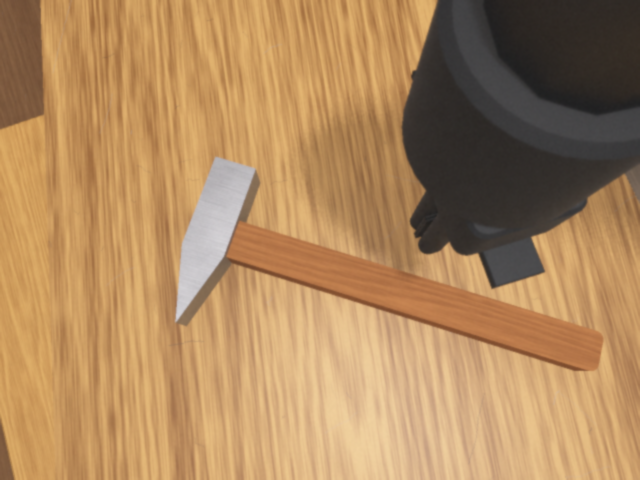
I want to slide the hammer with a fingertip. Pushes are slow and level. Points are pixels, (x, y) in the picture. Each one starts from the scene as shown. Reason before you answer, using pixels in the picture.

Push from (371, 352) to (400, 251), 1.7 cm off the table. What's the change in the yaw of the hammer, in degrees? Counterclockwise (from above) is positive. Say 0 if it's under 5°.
Center of mass: (240, 238)
Looking along the push, its line passes 9.9 cm right of the center of mass.
Pushing on the right turns it counterclockwise.
Answer: 25

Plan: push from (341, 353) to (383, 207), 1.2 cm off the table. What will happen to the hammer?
Center of mass: (240, 238)
Looking along the push, its line passes 8.1 cm right of the center of mass.
Pushing on the right turns it counterclockwise.
Answer: It slides, and turns counterclockwise by about 40° (seen from above).
